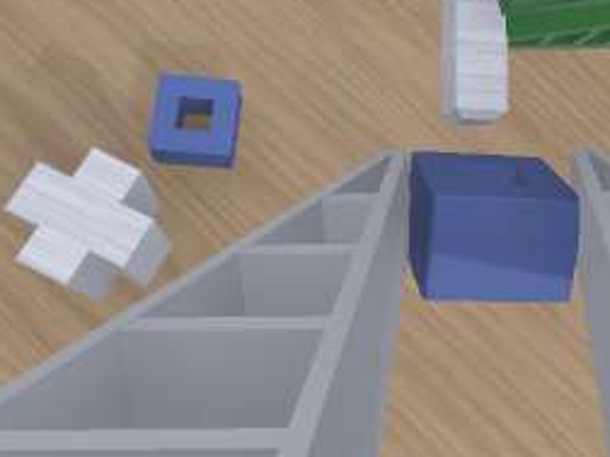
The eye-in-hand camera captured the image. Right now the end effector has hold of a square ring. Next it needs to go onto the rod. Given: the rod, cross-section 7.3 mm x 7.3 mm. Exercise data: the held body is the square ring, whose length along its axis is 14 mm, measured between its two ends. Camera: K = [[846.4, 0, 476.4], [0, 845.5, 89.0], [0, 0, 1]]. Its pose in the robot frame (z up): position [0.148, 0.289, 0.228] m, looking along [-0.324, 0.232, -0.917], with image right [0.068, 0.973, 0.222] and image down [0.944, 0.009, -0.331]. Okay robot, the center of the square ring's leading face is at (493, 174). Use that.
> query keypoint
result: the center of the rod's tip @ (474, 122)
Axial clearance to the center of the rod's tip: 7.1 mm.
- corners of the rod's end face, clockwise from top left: (452, 124), (462, 118), (496, 120), (485, 126)
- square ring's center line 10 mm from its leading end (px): (485, 242)
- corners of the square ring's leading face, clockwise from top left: (411, 149), (541, 156), (587, 201), (435, 195)
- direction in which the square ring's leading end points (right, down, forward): [0.12, -0.97, -0.19]
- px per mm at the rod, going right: 7.2
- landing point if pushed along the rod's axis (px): (493, 123)

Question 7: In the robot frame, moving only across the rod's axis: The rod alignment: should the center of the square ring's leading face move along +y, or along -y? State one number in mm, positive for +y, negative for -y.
-2.8

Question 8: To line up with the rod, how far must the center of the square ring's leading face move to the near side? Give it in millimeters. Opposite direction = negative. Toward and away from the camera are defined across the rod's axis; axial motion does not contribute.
+1.0

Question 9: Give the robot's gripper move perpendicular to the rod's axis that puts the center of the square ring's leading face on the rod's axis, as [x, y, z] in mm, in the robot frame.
[0.0, -2.8, 0.4]

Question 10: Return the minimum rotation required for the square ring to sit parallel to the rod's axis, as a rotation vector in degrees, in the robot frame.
[-1, -25, 2]

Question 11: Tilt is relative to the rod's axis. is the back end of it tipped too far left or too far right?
left

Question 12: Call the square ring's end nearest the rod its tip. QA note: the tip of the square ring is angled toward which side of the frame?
Right

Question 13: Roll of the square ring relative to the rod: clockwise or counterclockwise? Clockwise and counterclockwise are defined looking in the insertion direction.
counterclockwise

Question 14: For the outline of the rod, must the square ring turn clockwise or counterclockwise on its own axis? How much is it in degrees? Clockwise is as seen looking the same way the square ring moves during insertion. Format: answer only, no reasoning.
clockwise, 4 degrees

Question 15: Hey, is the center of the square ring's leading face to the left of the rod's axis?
no

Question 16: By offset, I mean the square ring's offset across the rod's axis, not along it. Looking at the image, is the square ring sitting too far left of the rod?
No

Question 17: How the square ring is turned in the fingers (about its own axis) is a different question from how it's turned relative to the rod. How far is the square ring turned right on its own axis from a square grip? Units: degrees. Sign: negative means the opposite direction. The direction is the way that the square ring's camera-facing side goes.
+14

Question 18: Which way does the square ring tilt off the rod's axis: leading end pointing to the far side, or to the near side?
near side

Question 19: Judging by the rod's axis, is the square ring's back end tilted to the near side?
no
